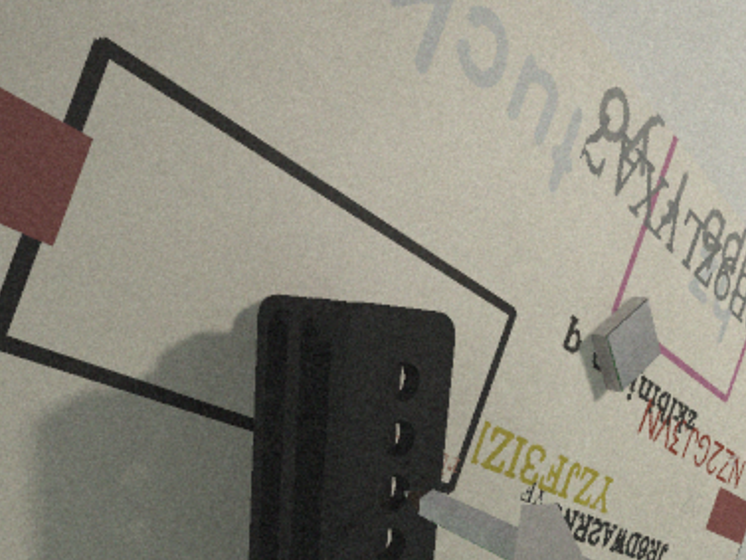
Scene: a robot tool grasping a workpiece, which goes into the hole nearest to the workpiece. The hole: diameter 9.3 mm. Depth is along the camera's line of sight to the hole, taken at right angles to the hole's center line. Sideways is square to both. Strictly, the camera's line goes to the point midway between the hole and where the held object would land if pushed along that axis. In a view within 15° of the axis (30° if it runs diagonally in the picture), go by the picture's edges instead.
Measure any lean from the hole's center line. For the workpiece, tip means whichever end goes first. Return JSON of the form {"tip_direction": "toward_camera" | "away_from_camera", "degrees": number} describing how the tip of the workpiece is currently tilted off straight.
{"tip_direction": "away_from_camera", "degrees": 4.3}

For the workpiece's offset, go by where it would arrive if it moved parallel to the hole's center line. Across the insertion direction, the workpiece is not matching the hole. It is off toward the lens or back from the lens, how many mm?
Toward the lens, 1.2 mm.

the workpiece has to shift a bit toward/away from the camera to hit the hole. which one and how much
away, 1.2 mm

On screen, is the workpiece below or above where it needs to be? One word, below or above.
above

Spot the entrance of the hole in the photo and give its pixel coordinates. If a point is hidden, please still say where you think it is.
(394, 493)

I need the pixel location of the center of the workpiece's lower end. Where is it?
(404, 492)

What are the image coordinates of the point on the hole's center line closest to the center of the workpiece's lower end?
(406, 498)
